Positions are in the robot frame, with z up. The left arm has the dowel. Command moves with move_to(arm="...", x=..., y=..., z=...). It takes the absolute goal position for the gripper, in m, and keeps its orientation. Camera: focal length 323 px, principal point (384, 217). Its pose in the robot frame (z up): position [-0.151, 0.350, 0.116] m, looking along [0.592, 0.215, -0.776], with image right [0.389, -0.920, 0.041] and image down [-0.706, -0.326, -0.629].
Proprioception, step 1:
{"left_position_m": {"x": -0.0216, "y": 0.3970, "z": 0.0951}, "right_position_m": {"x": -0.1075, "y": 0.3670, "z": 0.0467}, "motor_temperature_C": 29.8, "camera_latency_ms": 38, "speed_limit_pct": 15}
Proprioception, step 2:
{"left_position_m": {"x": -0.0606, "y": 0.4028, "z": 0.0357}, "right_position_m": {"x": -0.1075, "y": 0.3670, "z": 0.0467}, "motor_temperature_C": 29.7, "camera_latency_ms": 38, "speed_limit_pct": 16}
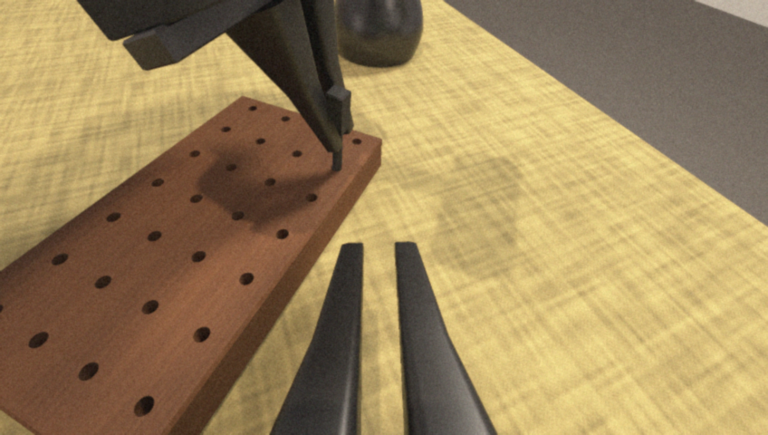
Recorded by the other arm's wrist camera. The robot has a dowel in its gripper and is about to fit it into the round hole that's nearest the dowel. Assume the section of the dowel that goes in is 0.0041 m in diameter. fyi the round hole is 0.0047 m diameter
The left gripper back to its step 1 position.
move_to(arm="left", x=-0.0216, y=0.3970, z=0.0951)
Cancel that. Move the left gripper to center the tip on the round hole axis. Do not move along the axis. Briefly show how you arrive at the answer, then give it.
Now at {"x": -0.0606, "y": 0.4028, "z": 0.0357}
Move by {"x": 0.0006, "y": 0.0009, "z": 0.0000}
x: -0.0606 + 0.0006 = -0.0600
y: 0.4028 + 0.0009 = 0.4037
z: 0.0357 + 0.0000 = 0.0357
Answer: move_to(arm="left", x=-0.0600, y=0.4037, z=0.0357)
